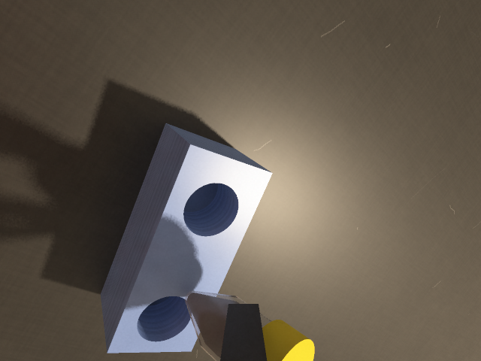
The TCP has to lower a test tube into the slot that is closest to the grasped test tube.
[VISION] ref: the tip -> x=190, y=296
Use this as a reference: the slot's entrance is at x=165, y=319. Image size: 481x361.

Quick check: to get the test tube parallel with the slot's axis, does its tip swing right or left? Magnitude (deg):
Right, 19°
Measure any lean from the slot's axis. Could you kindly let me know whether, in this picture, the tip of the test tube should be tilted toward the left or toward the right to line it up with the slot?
The tip should be tilted toward the right.
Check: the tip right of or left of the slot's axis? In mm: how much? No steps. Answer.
Right, 12 mm
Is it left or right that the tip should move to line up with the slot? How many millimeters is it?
Left, 12 mm
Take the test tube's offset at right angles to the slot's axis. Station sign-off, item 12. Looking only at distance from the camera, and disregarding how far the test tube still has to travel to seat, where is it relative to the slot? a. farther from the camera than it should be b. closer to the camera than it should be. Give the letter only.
b
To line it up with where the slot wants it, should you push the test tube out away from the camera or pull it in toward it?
Push out
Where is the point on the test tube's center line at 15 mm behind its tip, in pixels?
x=215, y=317
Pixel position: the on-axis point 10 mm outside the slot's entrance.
x=171, y=337
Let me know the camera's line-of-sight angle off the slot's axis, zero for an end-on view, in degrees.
45°
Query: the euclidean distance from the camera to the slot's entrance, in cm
14.6 cm
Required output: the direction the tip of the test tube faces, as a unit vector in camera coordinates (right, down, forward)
[-0.70, -0.26, 0.66]
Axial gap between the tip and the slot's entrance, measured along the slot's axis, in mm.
2 mm
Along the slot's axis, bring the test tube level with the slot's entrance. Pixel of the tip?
x=188, y=292
